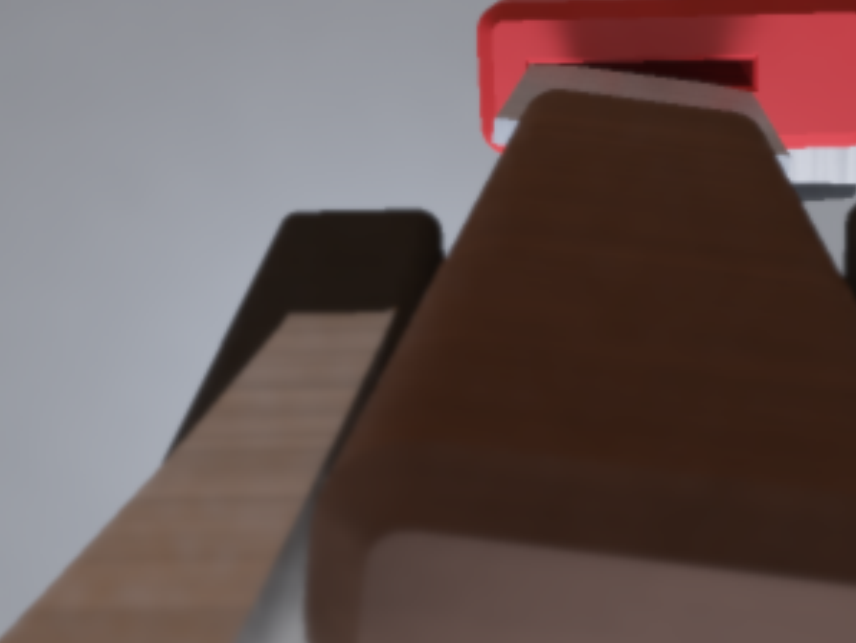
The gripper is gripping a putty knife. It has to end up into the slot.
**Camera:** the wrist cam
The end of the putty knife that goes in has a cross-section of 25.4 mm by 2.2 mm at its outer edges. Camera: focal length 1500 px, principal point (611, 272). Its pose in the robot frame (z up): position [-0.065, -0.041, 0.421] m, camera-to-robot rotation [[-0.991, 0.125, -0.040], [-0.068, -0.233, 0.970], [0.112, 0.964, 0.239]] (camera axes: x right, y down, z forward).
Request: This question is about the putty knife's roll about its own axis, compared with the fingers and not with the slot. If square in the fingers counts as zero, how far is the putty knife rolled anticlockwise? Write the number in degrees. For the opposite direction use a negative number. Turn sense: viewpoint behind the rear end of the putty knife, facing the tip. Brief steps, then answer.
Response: Across its tip, its midline runs from (572, 70) to (708, 88)
Square in the fingers, that would run from (571, 81) to (708, 77)
So it's rolled about 9° clockwise
=> -9

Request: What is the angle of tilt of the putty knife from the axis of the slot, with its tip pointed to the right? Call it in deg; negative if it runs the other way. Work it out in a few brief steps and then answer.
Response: Tip at (640, 79)
50 mm back along its center line: (641, 147)
If it were straight, that would be at (641, 147)
The difference has a component of 0.1 px to the right
At about 11.61 px/mm, that's 0.1 / 11.61 = 0.0 mm
Its rear end leans asin(0.0 / 50) = 0° that way
=> 0

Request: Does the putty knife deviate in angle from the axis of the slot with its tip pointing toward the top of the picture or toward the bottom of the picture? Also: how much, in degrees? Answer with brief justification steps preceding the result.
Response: Tip at (640, 79)
50 mm back along its center line: (641, 147)
If it were straight, that would be at (641, 147)
The difference has a component of 0.1 px toward the top of the picture
At about 11.5 px/mm, that's 0.1 / 11.5 = 0.0 mm
Its rear end leans asin(0.0 / 50) = 0° that way
=> 0°

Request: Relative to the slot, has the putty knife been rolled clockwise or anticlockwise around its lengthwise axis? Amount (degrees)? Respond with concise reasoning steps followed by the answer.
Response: Across its tip, its midline runs from (572, 70) to (708, 88)
Matched to the slot, that would run from (571, 81) to (708, 77)
So it's rolled about 9° clockwise
=> Clockwise, 9°

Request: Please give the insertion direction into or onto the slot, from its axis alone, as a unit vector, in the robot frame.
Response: [-0.08, 1.00, 0.00]

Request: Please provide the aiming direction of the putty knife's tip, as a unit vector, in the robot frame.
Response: [-0.08, 1.00, 0.00]

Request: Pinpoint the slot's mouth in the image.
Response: (642, 75)

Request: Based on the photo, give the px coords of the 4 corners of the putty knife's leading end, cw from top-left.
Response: (573, 66), (708, 83), (707, 93), (571, 75)

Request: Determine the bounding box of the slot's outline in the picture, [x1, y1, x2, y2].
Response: [530, 58, 753, 91]

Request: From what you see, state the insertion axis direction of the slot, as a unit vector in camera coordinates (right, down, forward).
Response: [0.02, -0.24, 0.97]

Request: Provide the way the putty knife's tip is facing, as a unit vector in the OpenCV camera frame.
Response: [0.02, -0.24, 0.97]

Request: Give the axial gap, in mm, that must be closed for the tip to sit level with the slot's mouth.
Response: Unclear from nearly end-on: about 0 to 4 mm. A look from the side would settle it.

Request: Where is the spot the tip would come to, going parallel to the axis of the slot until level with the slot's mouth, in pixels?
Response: (640, 78)
